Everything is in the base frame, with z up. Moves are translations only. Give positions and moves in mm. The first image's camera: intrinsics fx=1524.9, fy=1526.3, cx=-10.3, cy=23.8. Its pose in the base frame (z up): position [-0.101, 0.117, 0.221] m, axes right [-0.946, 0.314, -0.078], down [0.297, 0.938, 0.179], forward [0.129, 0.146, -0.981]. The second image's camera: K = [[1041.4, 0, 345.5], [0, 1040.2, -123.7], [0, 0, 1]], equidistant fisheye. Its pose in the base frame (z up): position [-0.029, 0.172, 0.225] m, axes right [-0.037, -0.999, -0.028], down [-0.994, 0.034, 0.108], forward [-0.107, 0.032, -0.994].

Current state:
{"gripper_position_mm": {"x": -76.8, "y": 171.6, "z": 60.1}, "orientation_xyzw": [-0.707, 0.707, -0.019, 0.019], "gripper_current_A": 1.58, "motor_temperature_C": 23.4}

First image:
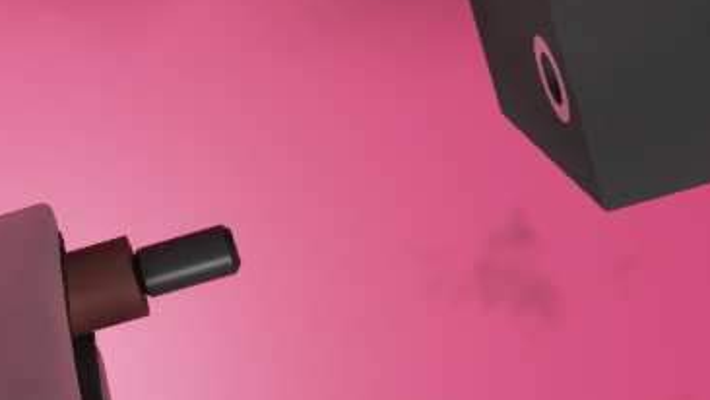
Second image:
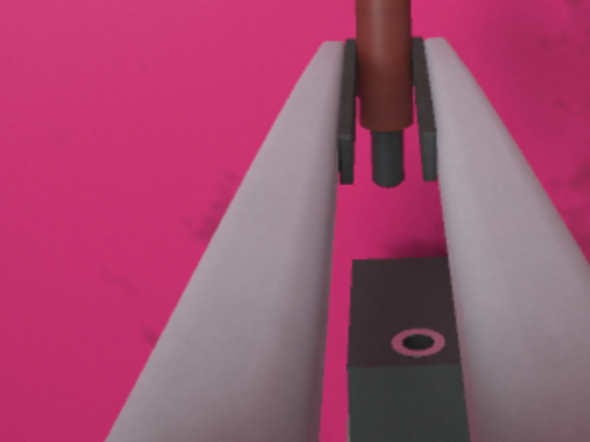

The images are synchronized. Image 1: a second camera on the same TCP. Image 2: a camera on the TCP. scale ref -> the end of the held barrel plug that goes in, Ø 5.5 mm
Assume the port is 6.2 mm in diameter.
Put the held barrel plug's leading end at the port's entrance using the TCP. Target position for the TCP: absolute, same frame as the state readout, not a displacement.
{"x": -115.0, "y": 166.8, "z": 49.5}
